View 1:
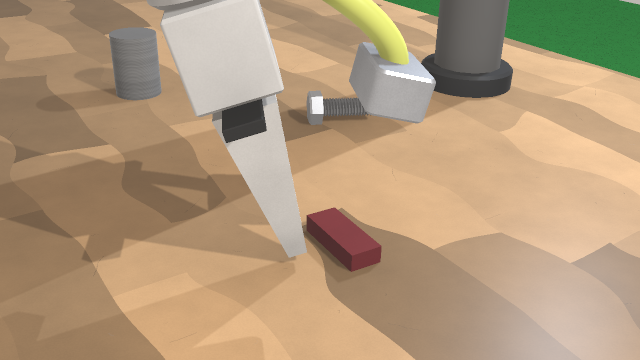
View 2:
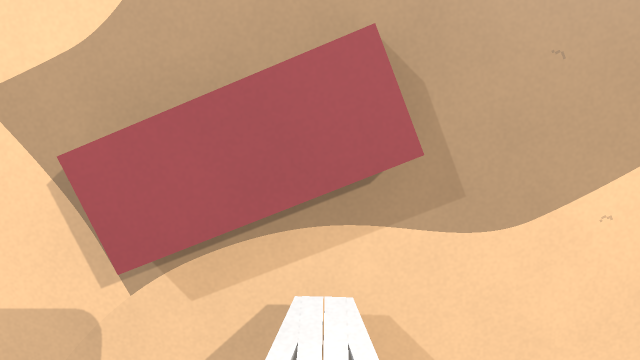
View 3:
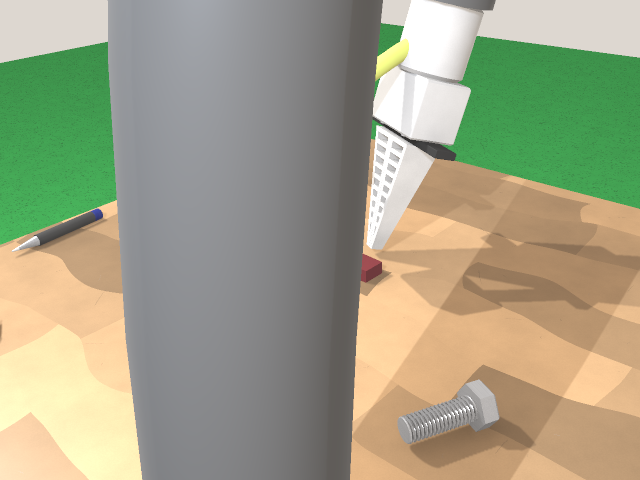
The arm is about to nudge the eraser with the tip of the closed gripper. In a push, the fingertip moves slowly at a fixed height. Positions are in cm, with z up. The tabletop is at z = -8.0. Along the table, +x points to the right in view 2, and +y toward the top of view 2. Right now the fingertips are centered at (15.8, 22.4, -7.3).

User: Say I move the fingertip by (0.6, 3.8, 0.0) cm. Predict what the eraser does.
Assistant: It slides, and turns counterclockwise by about 30° (seen from above).

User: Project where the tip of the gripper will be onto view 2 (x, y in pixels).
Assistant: (363, 86)

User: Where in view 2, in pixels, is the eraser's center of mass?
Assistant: (244, 149)
